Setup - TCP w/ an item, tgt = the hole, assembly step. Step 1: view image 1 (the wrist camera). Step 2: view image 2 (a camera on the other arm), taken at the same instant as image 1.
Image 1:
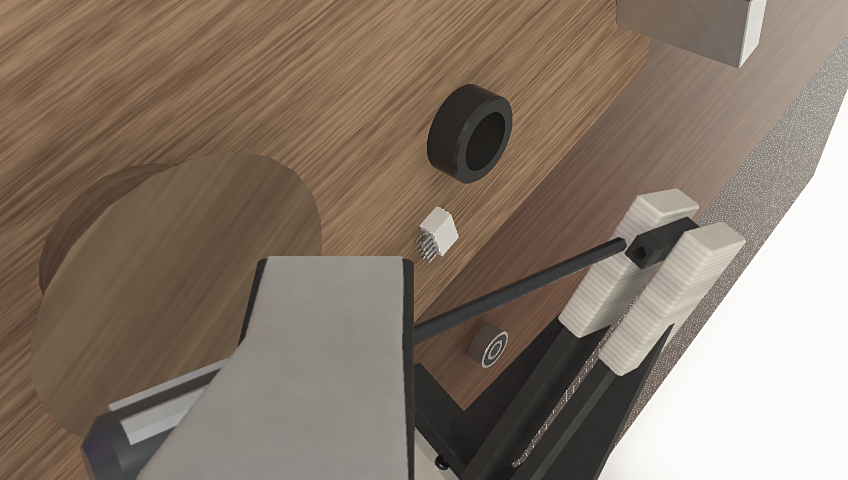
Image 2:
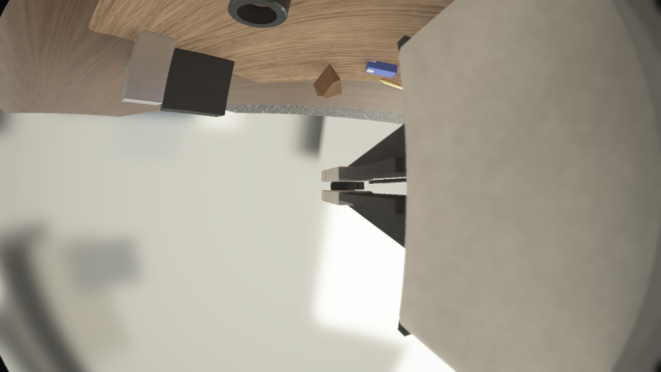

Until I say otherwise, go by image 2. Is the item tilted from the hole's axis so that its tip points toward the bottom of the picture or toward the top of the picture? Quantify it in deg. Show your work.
Tip at (368, 182)
20 mm back along its center line: (394, 180)
If it were straight, that would be at (393, 182)
The difference has a component of 1.5 px toward the top of the picture
At about 1.3 px/mm, that's 1.5 / 1.3 = 1.2 mm
Its tail end leans asin(1.2 / 20) = 3° that way, so its tip points toward the bottom of the picture
=> Down, 3°
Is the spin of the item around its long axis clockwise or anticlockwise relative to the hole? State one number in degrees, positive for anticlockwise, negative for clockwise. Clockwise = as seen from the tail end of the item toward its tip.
-5
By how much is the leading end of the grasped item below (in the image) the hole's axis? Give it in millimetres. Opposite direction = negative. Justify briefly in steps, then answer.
Tip at (368, 182), hole at (363, 185)
Gap along the axis ≈ 5.2 mm
Pushed straight in, it lands at (362, 182)
Its miss has a component of 3.6 px toward the top of the picture
Scale that way ≈ 1.36 px/mm
Offset = 3.6 / 1.36 = 2.6 mm
=> -2.6
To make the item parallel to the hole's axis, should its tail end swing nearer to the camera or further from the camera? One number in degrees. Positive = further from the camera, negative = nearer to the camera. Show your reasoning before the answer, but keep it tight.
Tip at (368, 182)
20 mm back along its center line: (394, 180)
If it were straight, that would be at (393, 182)
The difference has a component of 1.7 px nearer to the camera
At about 0.56 px/mm, that's 1.7 / 0.56 = 3.0 mm
Its tail end leans asin(3.0 / 20) = 9° that way, so its tip points further from the camera
=> 9
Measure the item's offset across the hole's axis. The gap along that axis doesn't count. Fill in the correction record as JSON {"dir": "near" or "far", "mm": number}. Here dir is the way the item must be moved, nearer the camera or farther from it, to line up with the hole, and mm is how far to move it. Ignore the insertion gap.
{"dir": "near", "mm": 2.0}
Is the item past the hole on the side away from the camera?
Yes
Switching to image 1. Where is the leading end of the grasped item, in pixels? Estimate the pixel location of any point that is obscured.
(621, 243)
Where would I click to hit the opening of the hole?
(639, 252)
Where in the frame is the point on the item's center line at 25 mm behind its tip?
(541, 278)
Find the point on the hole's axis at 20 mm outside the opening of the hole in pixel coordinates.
(588, 273)
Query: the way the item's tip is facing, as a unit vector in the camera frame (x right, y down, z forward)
[0.79, -0.28, 0.54]
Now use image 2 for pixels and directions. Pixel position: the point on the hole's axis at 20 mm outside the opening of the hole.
(388, 185)
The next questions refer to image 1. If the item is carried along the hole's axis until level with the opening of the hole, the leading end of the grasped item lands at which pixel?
(634, 238)
